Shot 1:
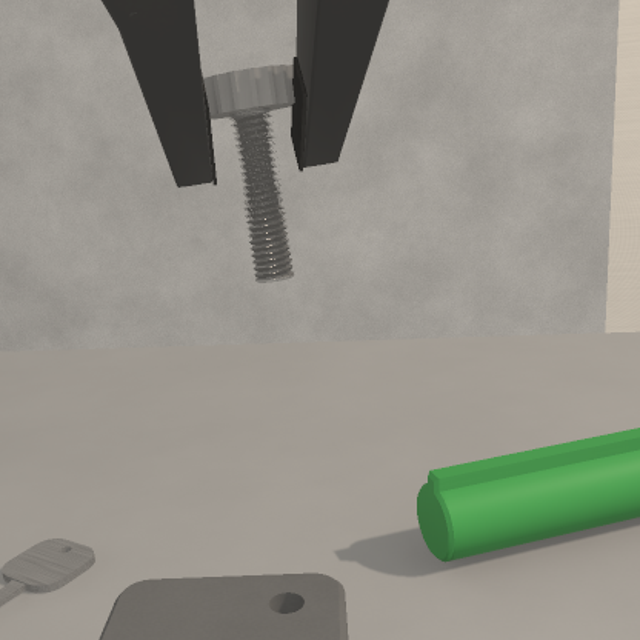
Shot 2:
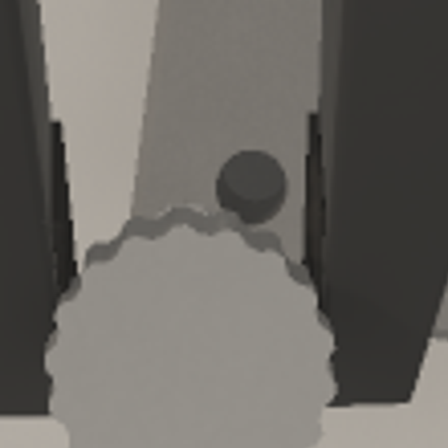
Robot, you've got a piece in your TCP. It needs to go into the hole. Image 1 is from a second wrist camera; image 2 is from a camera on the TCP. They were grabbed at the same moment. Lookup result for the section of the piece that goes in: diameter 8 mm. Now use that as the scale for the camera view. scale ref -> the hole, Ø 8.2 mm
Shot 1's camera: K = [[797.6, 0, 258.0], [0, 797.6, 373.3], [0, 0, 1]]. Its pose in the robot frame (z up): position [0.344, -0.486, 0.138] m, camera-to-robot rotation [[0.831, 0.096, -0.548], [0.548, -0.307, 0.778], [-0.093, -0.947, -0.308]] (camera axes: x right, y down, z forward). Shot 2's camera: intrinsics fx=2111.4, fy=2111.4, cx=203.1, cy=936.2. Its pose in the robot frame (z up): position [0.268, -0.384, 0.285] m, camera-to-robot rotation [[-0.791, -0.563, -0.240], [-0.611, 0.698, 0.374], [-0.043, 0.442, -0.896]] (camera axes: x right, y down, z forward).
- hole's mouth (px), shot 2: (251,187)
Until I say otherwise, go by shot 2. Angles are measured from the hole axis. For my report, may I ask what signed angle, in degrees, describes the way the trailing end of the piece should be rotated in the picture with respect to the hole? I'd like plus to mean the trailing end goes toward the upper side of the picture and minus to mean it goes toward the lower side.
+3°
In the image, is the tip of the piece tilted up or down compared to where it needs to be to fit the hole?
up
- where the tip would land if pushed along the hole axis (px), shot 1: (304,611)
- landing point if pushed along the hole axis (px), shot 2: (220,150)
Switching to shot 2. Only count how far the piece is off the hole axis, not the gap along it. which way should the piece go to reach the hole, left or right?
right
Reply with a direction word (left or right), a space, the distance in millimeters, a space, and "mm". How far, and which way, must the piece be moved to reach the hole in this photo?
right 3.6 mm
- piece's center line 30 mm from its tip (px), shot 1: (251,119)
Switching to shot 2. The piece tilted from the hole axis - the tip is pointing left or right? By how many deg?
left, 3°
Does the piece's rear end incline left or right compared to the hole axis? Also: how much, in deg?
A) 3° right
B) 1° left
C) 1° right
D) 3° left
A
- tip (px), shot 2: (187,252)
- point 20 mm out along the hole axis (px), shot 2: (247,211)
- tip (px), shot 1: (275,278)
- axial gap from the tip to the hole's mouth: 75.9 mm
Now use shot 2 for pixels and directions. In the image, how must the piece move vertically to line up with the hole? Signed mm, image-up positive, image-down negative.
-4.0 mm
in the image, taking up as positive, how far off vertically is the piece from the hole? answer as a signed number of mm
+4.0 mm
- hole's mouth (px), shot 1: (286,602)
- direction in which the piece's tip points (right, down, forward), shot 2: [-0.01, -0.50, 0.87]
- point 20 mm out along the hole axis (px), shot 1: (279,525)
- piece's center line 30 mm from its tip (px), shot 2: (189,345)
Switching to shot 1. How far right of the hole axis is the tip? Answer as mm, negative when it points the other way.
+3.8
